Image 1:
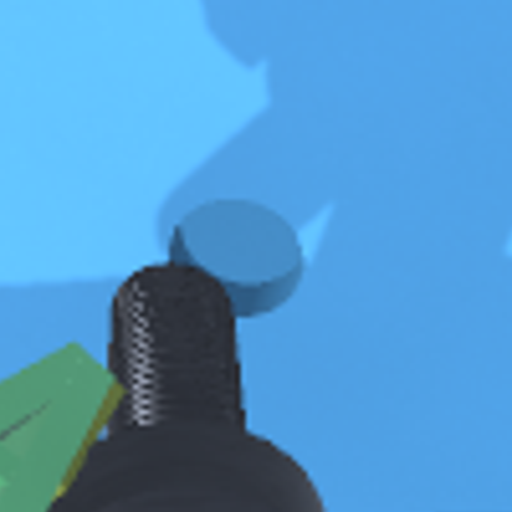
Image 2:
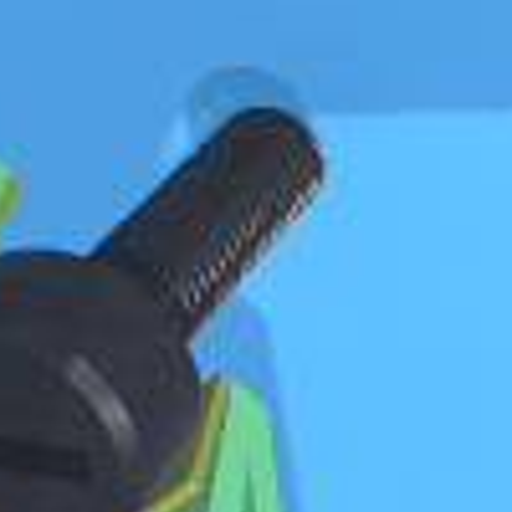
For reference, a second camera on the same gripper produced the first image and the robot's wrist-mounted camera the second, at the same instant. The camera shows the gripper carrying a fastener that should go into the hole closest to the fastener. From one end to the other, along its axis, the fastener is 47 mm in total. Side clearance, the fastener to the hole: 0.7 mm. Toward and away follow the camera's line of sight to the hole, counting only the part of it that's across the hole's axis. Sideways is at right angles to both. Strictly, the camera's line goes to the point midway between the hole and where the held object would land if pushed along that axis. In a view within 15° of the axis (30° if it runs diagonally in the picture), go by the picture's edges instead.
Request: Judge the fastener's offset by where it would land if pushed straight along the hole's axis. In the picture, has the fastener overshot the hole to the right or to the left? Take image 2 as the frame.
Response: It has overshot to the right.

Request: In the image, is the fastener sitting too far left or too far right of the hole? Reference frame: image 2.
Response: Right

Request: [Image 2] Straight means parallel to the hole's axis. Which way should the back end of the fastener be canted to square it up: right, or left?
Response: It should be canted right.

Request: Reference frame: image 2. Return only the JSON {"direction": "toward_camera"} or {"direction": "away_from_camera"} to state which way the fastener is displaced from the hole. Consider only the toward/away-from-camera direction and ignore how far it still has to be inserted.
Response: {"direction": "toward_camera"}

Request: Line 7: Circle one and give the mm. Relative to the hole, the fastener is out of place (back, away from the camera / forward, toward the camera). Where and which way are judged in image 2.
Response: Forward, toward the camera, 3.1 mm
